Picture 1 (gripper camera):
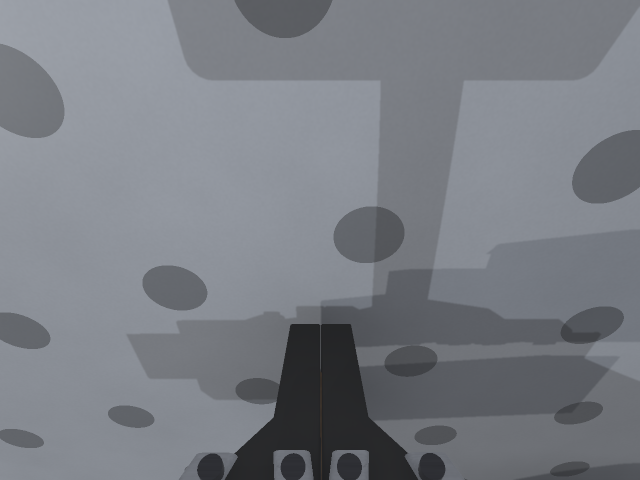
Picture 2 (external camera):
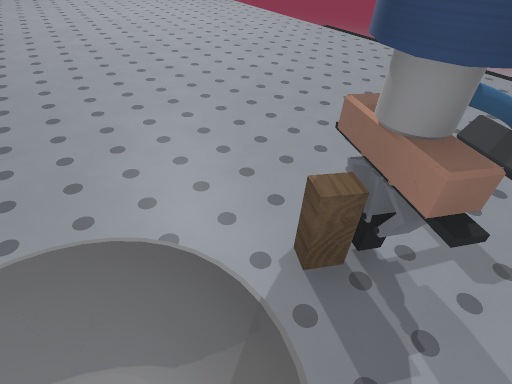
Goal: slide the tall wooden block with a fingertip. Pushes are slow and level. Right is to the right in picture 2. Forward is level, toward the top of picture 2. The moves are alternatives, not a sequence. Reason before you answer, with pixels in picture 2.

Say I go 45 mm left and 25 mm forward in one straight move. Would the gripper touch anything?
Path of the gripper's tip: (364, 241) to (305, 218)
Height above the table: 7 mm to 7 mm
After 12 mm, a finger hits the tall wooden block at (343, 203).
Answer: Yes.

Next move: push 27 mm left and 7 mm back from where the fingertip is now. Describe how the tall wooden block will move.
Center of mass: (326, 223)
Path: (364, 241) to (333, 246)
The line of the push goes through the center of mass.
That leaves almost no lever to turn it.
Answer: It slides along with almost no turn.

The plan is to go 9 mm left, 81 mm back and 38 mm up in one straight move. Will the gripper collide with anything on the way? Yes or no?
Path of the gripper's tip: (364, 241) to (409, 305)
Height above the table: 7 mm to 45 mm
After 30 mm, a finger hits the tall wooden block at (356, 202).
Answer: Yes
